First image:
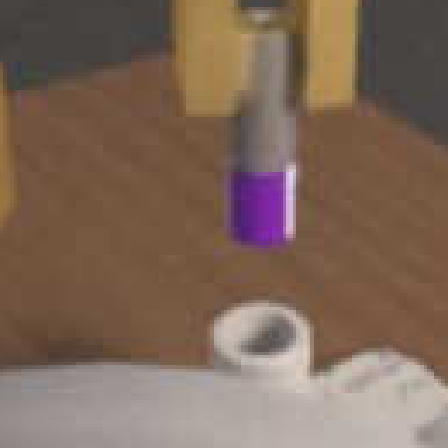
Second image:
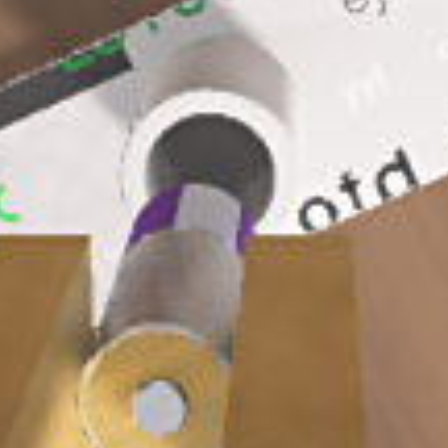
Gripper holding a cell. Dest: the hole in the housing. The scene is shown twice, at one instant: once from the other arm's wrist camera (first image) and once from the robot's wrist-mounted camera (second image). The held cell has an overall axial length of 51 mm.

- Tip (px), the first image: (260, 230)
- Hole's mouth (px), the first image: (261, 332)
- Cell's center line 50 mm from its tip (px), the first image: (263, 21)
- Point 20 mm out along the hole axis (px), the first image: (262, 260)
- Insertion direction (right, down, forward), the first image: [-0.05, 0.89, 0.46]
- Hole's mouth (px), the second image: (210, 178)
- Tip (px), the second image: (193, 246)
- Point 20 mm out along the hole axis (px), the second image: (201, 220)
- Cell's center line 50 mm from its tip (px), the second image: (159, 404)
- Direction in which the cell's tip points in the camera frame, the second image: [0.00, -0.30, 0.96]
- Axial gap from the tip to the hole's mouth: 28.5 mm
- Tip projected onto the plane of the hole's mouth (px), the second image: (206, 183)
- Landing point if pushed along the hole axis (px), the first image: (259, 334)
